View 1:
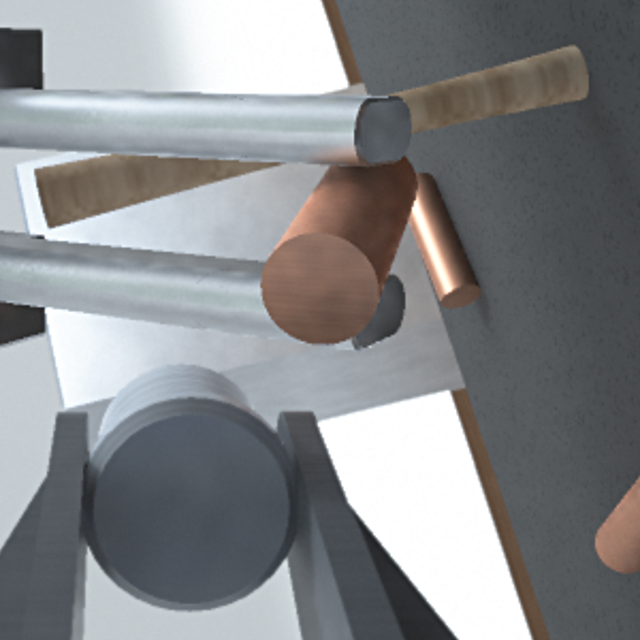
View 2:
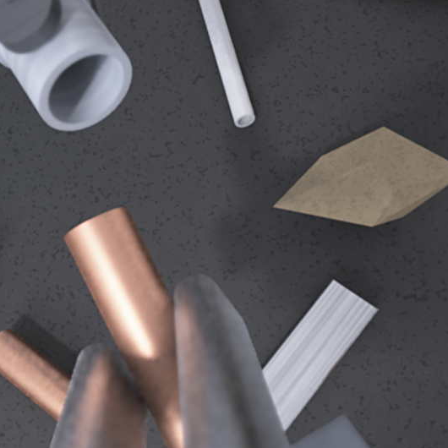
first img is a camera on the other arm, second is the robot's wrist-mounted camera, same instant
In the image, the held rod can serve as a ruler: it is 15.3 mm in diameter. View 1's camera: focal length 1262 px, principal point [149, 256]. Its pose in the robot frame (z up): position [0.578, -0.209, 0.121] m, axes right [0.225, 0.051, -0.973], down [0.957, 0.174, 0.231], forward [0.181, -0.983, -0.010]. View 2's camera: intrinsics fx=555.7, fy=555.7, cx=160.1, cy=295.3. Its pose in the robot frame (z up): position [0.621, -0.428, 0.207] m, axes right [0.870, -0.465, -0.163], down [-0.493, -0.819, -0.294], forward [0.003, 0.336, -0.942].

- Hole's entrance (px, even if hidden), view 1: [180, 444]
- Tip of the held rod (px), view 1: [318, 289]
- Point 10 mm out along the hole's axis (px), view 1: [177, 423]
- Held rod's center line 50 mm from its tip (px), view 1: [368, 191]
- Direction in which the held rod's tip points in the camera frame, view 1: [-0.29, 0.30, -0.91]
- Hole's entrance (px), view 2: [86, 90]
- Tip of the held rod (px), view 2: [95, 222]
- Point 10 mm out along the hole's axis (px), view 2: [112, 127]
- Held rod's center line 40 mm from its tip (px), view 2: [176, 386]
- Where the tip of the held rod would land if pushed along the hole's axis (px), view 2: [68, 179]
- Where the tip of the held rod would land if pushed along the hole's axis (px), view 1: [335, 306]
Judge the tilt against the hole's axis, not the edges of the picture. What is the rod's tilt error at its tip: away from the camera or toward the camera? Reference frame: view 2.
The tip is off by 19.6° toward the camera.
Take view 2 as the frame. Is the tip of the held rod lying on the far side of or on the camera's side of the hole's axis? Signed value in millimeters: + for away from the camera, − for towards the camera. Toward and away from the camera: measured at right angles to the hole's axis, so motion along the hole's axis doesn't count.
21
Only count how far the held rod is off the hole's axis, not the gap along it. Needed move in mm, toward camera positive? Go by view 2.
21 mm
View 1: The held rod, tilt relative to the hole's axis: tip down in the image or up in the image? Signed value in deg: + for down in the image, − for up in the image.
10.4
